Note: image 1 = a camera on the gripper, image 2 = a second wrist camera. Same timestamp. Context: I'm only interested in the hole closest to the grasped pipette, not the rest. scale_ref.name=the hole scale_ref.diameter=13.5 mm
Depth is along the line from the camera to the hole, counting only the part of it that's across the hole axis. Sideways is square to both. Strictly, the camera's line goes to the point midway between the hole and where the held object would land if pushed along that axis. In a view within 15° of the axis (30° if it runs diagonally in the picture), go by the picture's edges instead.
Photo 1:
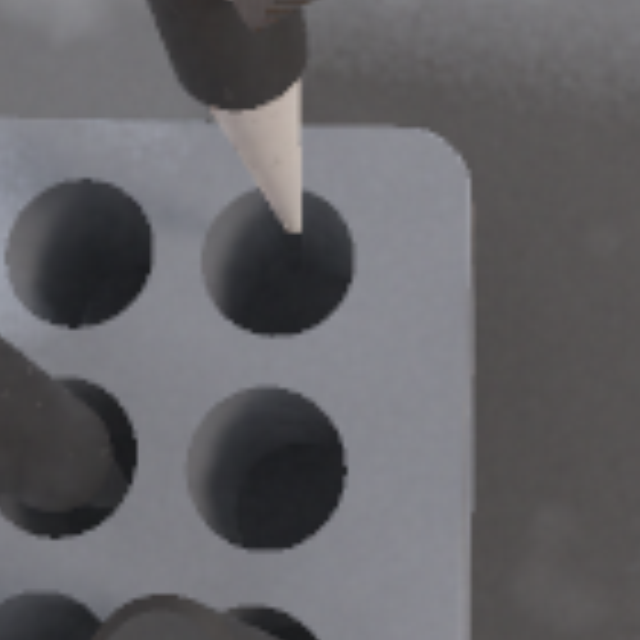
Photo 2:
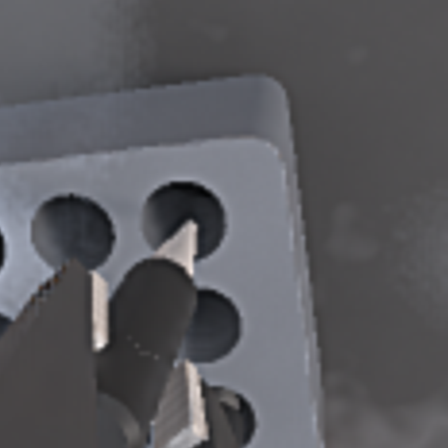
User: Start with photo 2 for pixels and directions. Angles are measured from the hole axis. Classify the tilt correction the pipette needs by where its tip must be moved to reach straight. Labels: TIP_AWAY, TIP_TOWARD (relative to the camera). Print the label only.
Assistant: TIP_TOWARD
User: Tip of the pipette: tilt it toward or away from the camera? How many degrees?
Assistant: Toward, 5°
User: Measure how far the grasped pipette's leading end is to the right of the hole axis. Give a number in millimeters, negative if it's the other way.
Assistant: 1
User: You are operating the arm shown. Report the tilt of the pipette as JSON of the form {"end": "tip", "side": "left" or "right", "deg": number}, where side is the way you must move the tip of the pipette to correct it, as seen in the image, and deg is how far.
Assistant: {"end": "tip", "side": "left", "deg": 3}
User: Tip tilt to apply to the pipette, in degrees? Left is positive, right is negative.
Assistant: +3°
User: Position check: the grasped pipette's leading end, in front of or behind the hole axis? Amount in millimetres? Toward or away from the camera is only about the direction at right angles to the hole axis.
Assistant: in front, 2 mm
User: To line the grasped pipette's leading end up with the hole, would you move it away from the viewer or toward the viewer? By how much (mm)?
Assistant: away, 2 mm
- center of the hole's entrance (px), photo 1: [277, 259]
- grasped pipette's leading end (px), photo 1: [293, 224]
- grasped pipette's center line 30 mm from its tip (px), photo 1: [246, 71]
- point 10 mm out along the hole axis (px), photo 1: [264, 230]
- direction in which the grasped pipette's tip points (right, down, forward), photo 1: [0.15, 0.47, 0.87]
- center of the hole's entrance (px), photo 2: [183, 222]
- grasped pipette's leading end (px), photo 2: [191, 227]
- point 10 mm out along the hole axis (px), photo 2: [177, 245]
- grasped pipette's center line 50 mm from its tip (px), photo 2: [136, 338]
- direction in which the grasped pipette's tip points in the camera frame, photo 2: [0.11, -0.27, 0.96]
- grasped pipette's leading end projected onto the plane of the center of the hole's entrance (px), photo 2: [194, 212]
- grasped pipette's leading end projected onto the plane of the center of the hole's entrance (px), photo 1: [301, 244]
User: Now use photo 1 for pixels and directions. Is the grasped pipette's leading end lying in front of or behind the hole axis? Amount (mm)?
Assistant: 0 mm
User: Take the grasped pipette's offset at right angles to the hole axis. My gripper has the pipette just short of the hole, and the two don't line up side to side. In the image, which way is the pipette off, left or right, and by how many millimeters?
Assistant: Right, 2 mm
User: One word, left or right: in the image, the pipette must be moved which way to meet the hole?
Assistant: left
